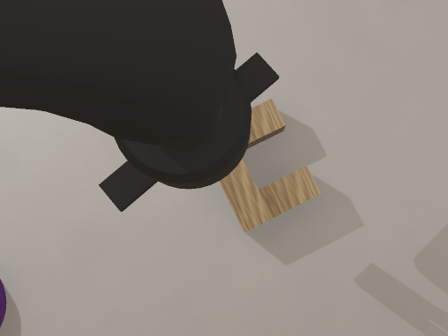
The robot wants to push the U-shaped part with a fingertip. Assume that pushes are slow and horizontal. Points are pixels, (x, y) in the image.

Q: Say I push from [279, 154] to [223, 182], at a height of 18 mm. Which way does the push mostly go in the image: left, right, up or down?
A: left

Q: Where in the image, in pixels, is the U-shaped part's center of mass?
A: [252, 168]

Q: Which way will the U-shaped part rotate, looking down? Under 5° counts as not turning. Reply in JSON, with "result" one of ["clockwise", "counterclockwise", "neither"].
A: {"result": "neither"}
